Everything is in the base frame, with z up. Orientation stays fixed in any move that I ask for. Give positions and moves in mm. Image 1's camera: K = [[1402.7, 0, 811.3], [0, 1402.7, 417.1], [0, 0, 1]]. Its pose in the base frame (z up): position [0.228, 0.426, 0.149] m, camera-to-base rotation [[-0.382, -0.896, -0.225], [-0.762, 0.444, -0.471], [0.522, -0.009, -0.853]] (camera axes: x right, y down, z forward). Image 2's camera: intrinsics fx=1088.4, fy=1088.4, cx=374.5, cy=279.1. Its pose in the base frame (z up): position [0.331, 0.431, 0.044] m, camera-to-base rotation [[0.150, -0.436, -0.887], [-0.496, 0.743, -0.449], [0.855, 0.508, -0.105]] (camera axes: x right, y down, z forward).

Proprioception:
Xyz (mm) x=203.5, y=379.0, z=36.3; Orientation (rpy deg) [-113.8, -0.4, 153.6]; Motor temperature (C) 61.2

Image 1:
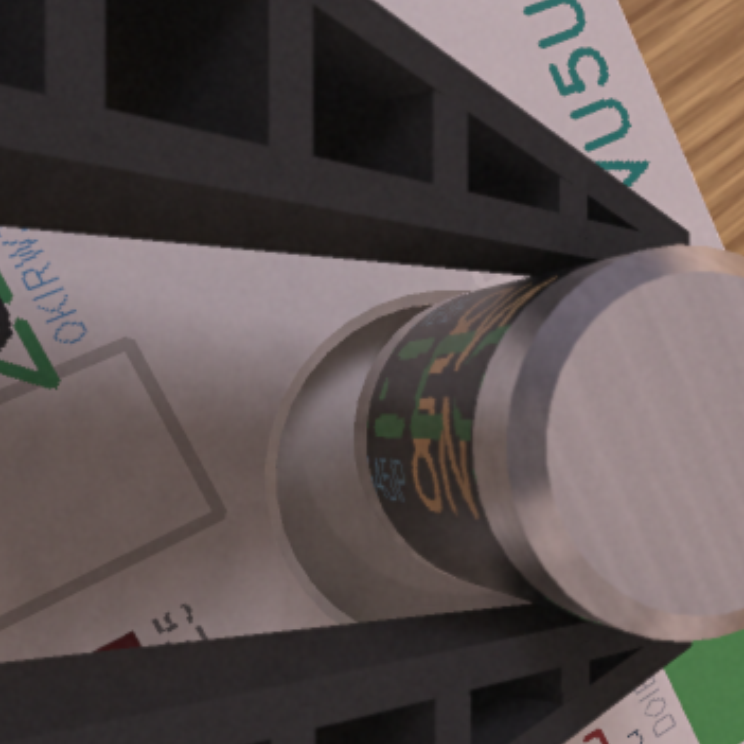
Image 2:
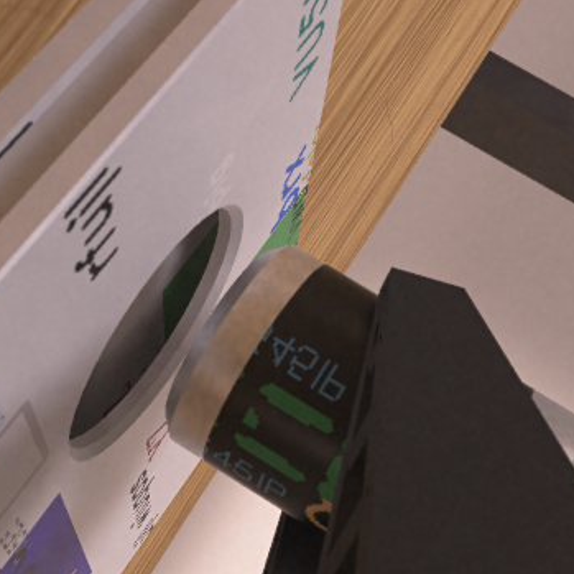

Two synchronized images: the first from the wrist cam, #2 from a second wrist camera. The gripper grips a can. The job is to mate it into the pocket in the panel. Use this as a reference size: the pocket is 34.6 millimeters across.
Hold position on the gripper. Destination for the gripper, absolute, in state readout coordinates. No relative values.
x=203.5, y=379.0, z=36.3
